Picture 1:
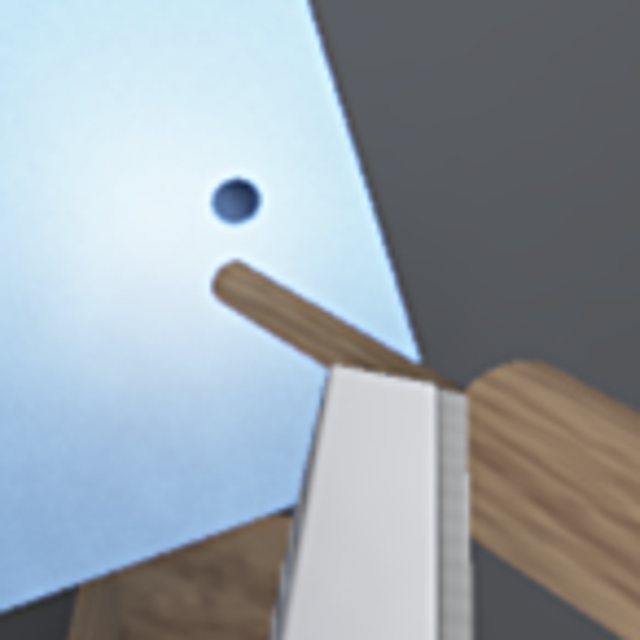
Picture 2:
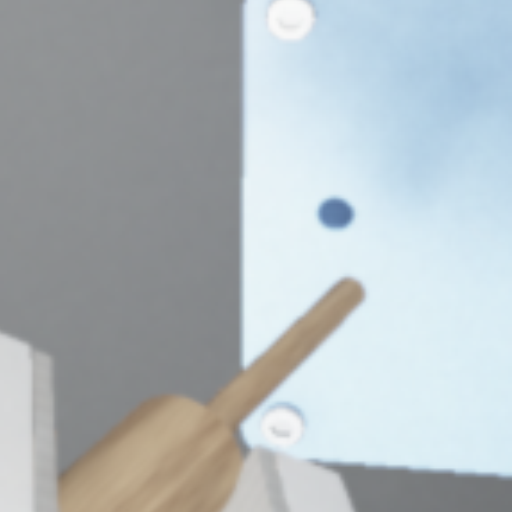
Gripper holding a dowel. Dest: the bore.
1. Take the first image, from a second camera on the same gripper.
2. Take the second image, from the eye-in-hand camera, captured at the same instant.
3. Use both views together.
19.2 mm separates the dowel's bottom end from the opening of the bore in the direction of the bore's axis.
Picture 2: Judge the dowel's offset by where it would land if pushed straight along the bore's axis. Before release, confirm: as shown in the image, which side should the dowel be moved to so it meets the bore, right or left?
Left

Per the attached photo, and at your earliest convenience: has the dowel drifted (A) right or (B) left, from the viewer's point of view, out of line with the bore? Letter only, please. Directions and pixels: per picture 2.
A

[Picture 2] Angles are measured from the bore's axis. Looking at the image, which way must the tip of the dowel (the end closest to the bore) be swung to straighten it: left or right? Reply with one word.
left

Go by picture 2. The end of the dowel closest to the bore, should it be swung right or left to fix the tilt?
It should be swung left.

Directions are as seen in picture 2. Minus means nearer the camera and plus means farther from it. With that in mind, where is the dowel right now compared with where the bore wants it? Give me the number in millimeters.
+1.2 mm

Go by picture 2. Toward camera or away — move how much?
1.2 mm toward the camera.
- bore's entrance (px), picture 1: [236, 201]
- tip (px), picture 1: [232, 282]
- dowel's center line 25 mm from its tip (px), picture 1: [384, 373]
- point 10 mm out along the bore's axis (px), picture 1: [253, 243]
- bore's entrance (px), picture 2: [335, 214]
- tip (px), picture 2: [350, 291]
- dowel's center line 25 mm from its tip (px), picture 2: [258, 380]
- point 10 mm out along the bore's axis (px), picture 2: [330, 246]
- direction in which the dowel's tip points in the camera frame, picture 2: [0.53, -0.34, 0.78]
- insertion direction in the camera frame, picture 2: [0.22, -0.39, 0.89]
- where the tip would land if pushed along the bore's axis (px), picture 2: [358, 225]
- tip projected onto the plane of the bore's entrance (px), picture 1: [201, 198]
